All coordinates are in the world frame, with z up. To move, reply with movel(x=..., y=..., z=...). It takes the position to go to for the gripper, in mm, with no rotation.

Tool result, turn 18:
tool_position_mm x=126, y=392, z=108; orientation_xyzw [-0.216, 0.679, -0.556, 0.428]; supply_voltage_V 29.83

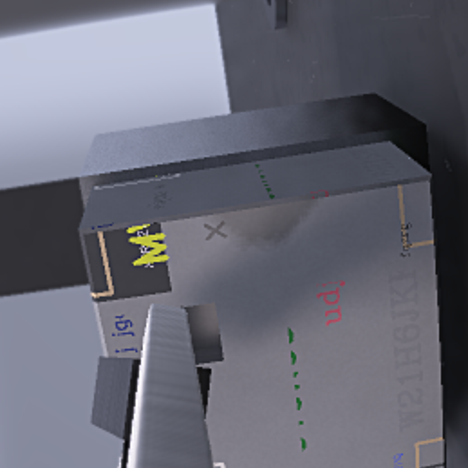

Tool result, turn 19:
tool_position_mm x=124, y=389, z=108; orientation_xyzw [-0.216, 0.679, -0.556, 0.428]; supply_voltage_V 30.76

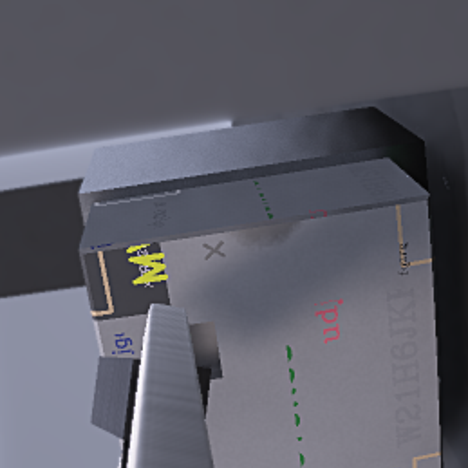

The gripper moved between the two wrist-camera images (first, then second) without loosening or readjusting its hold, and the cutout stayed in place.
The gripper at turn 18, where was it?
x=126, y=392, z=108
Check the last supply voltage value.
30.76 V
